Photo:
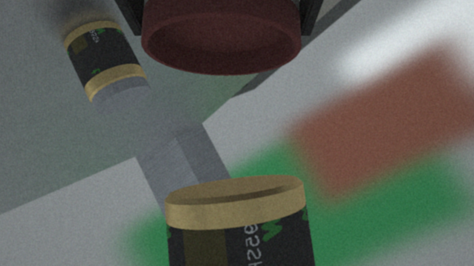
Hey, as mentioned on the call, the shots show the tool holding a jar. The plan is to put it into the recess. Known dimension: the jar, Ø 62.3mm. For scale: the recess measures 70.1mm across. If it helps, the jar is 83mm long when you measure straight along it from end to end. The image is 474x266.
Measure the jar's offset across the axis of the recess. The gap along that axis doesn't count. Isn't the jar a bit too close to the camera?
No
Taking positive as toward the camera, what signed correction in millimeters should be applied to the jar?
+6 mm
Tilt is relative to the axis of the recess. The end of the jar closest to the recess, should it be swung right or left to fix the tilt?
It should be swung right.
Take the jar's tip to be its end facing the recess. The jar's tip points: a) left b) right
a
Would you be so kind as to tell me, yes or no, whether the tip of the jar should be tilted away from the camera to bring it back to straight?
Yes
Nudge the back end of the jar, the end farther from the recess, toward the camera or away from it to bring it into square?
Toward the camera
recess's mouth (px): (222, 52)
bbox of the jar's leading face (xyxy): [169, 174, 297, 198]
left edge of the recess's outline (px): (149, 51)
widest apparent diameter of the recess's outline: 147 px
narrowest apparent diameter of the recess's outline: 57 px
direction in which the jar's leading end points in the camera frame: [-0.12, -0.98, 0.16]
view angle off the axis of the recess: 68 degrees
